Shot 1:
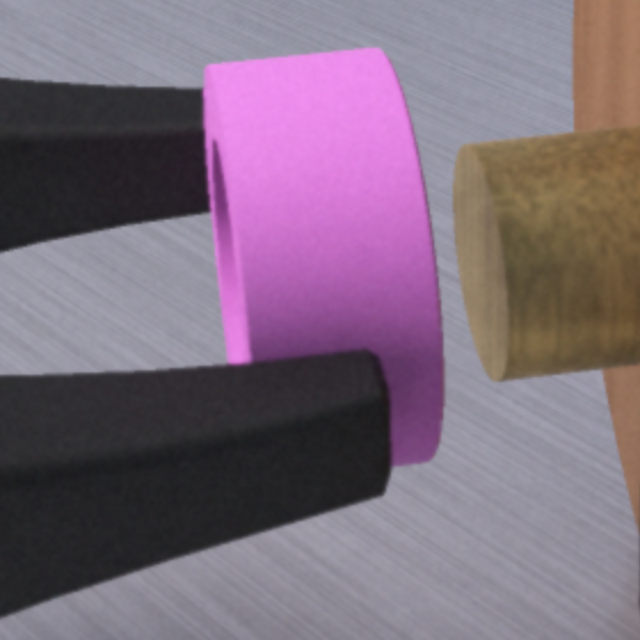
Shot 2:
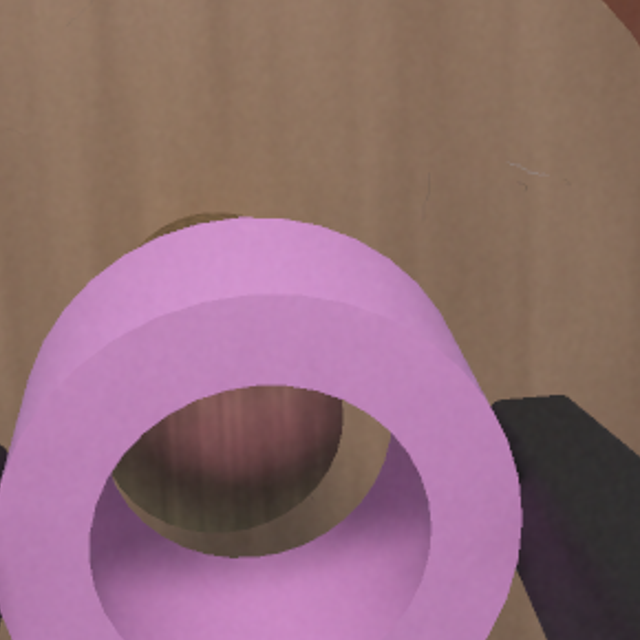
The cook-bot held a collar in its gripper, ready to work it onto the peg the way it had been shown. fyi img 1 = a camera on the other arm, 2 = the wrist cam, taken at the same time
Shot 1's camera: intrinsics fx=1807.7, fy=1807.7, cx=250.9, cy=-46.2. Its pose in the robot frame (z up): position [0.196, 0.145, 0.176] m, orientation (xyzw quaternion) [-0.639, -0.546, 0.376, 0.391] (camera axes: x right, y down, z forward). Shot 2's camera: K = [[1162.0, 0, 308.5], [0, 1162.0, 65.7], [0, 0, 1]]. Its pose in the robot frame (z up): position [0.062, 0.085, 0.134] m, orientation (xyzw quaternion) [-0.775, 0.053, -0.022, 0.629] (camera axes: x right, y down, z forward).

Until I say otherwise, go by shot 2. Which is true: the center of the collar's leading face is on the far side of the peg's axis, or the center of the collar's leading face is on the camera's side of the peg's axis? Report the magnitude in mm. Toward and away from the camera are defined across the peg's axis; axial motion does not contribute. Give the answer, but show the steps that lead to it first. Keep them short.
Shot 2: leading end at [249, 429], peg at [222, 423]
Shot 1: leading end at [400, 251], peg at [479, 261]
Let g be the gap along the axis, d the offset away from shot 2's camera, and s the offset to the right in shot 2
s ≈ 2.2 mm
In shot 2 it looks 0.6 mm out along the axis: 0.48 g + 0.88 d - 0.02 s = 0.6
In shot 1 it looks 6.6 mm out along the axis: 0.98 g + 0.1 d - 0.16 s = 6.6
Solving: g = 7.4 mm, d = -3.3 mm
Final answer: Camera's side, 3.3 mm
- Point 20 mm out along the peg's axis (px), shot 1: [257, 287]
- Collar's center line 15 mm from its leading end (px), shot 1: [229, 270]
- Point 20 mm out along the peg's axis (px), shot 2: [233, 567]
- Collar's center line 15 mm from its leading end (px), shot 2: [262, 542]
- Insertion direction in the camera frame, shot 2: [-0.11, -0.20, 0.97]
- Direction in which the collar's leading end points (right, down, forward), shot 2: [-0.11, -0.20, 0.97]
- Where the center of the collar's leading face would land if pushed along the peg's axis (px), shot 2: [244, 385]
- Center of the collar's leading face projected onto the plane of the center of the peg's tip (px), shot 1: [484, 241]
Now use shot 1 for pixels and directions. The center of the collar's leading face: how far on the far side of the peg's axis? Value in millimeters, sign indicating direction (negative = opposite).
-3.6
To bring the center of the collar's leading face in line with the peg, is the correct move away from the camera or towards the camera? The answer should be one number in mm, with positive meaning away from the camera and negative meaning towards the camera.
3.6
